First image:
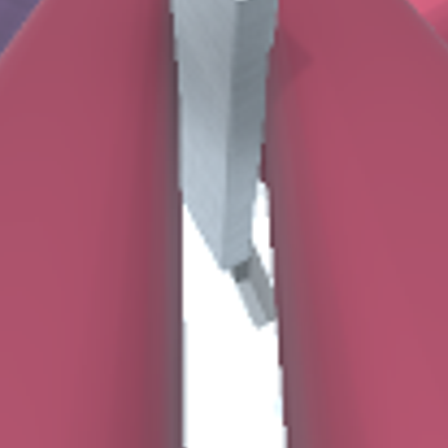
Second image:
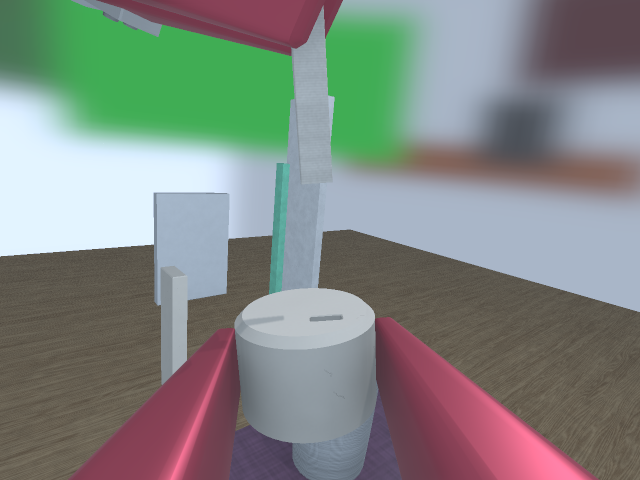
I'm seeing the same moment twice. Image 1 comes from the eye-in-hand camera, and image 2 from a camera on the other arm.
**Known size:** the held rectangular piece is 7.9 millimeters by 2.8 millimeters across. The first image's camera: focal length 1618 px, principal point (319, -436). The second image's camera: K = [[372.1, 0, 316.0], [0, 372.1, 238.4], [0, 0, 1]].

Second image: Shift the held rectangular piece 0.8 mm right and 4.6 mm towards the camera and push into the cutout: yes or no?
No. Roll the held rectangular piece 5° clockwise, as seen from its rear end. Then make that move, and slide it straight in.
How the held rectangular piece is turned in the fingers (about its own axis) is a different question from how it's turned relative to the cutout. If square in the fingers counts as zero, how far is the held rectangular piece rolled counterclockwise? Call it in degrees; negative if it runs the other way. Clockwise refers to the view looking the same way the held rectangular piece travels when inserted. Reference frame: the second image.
28
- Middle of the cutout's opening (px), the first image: (253, 281)
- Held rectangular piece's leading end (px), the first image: (213, 222)
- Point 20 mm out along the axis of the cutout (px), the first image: (256, 233)
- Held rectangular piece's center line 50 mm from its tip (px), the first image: (219, 16)
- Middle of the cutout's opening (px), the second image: (325, 317)
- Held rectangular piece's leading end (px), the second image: (316, 183)
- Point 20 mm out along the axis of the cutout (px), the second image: (322, 242)
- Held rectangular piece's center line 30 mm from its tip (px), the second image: (308, 55)
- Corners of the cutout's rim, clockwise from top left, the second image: (309, 316), (341, 314), (342, 319), (309, 321)
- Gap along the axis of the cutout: 34.4 mm
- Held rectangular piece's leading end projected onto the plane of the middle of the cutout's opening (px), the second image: (322, 311)
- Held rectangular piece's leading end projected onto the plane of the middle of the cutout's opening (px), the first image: (215, 307)
